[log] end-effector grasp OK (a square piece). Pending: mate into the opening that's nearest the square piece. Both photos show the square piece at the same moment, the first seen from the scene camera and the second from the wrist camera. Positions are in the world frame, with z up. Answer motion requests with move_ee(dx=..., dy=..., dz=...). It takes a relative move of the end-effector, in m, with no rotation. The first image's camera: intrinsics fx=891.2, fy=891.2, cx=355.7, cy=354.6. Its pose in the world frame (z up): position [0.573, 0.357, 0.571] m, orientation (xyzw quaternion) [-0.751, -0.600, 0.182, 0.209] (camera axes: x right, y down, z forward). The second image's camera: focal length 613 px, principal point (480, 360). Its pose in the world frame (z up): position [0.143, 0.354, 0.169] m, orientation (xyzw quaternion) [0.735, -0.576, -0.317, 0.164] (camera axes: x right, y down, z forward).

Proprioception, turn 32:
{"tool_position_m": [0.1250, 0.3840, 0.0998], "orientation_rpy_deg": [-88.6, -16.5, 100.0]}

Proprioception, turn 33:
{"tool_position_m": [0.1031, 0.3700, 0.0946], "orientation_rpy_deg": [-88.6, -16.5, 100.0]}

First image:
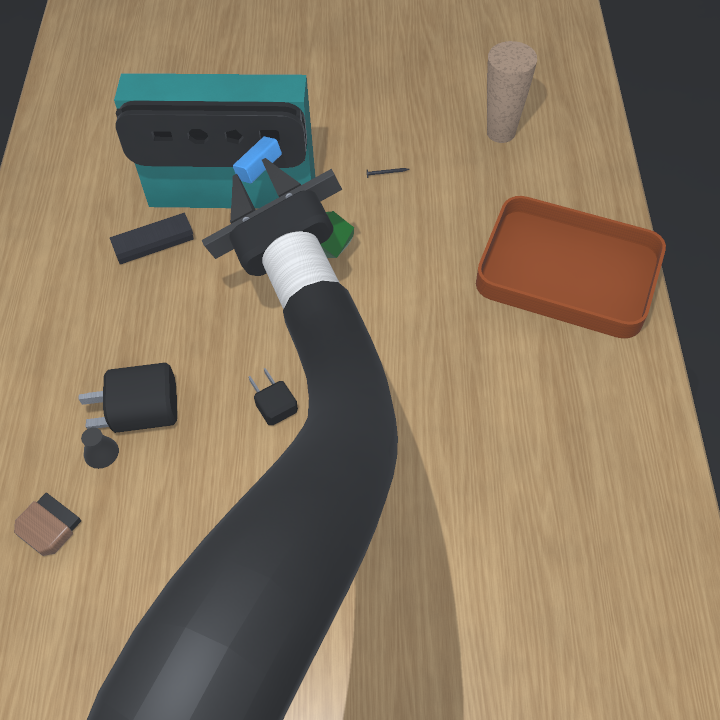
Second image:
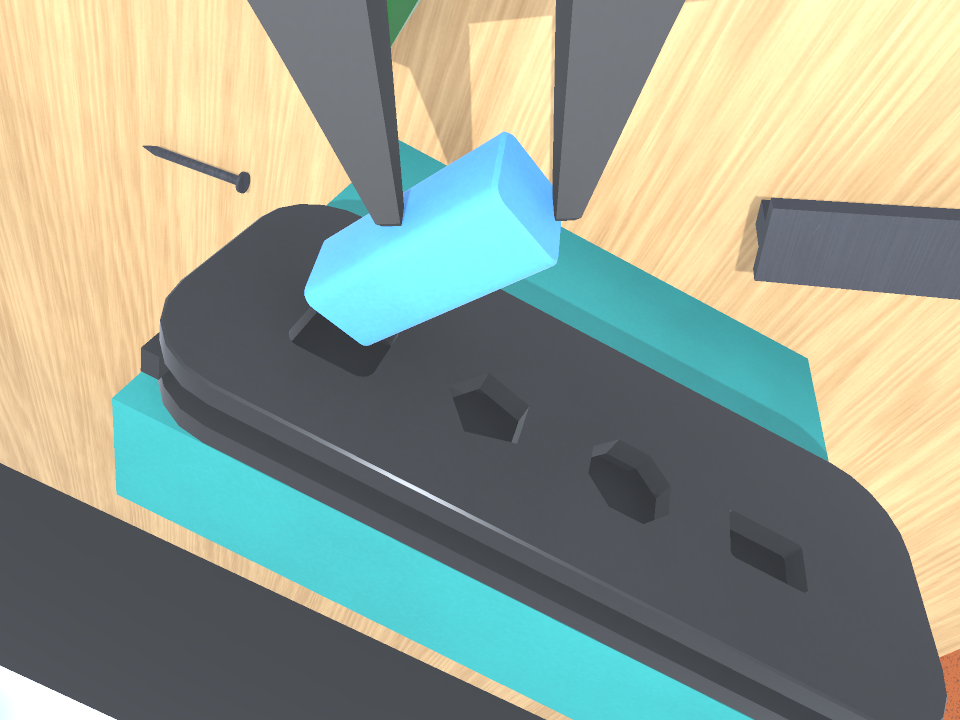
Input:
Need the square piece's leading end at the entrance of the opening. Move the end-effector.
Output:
move_ee(dx=-0.0060, dy=-0.0011, dz=0.0026)
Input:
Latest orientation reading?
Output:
[-88.6, -16.5, 100.0]
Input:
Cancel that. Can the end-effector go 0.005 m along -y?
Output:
move_ee(dx=0.0000, dy=-0.0050, dz=0.0000)
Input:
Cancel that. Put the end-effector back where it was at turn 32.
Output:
move_ee(dx=0.0219, dy=0.0140, dz=0.0052)
